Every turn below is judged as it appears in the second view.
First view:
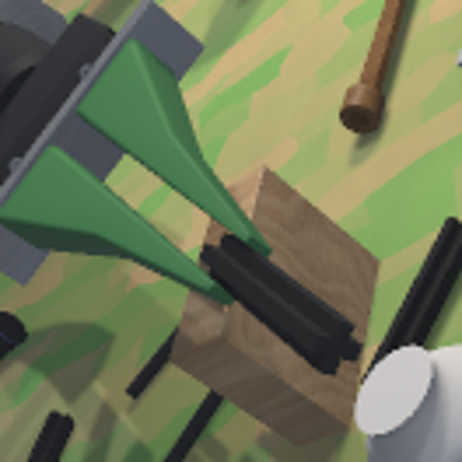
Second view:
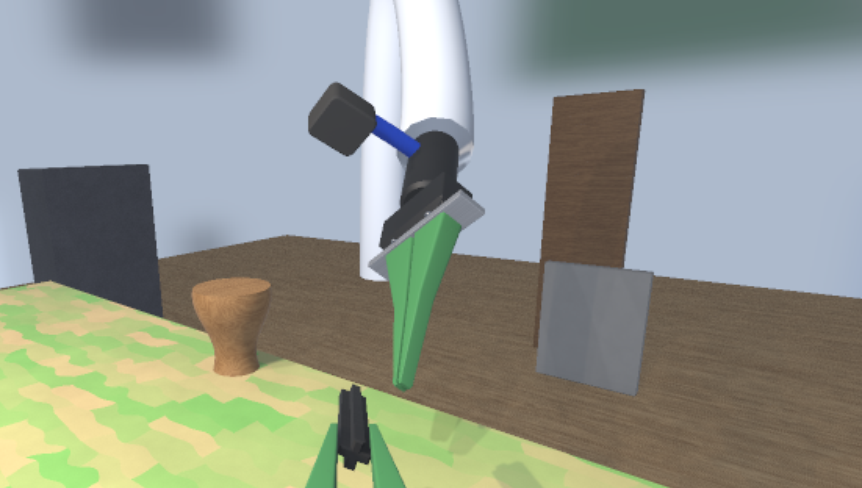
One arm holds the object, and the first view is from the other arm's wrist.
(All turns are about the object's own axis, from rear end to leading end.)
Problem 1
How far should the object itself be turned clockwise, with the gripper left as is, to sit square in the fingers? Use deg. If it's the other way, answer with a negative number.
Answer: -20

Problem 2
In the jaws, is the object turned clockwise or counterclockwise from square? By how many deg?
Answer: Clockwise, 20°
